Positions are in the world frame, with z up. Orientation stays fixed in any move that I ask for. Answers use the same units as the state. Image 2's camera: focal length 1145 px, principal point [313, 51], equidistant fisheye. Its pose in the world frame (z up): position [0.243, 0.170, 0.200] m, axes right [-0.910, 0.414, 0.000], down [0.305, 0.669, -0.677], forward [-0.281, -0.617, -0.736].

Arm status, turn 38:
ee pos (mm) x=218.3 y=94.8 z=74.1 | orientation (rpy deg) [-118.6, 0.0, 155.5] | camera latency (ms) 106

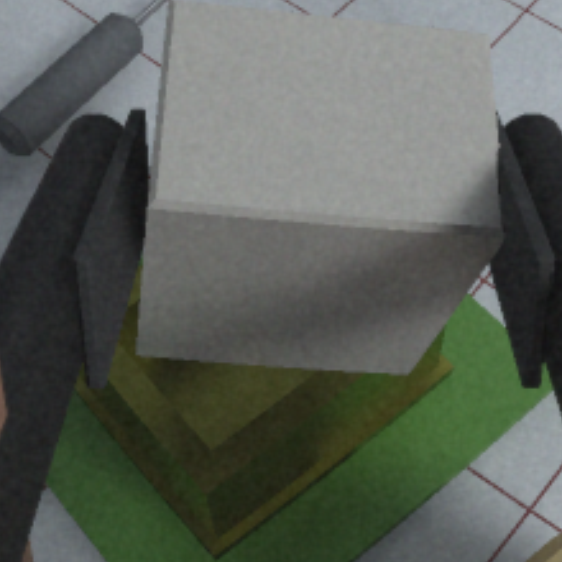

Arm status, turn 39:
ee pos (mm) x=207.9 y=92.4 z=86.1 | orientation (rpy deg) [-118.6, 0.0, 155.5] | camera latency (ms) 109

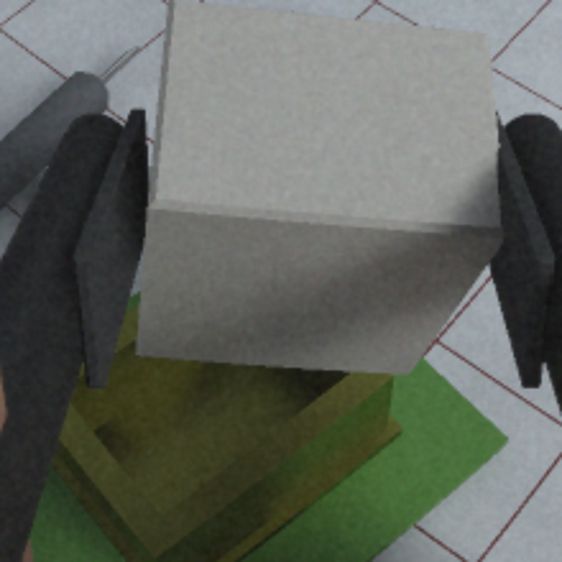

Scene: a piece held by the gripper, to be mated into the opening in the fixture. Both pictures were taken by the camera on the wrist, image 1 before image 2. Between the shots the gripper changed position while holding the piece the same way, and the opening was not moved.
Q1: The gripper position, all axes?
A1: x=207.9 y=92.4 z=86.1

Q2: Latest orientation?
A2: [-118.6, 0.0, 155.5]

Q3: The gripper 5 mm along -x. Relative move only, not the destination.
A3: x=-5.0 y=0.0 z=0.0

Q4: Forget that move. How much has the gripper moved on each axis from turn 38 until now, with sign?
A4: x=-10.4 y=-2.4 z=12.0
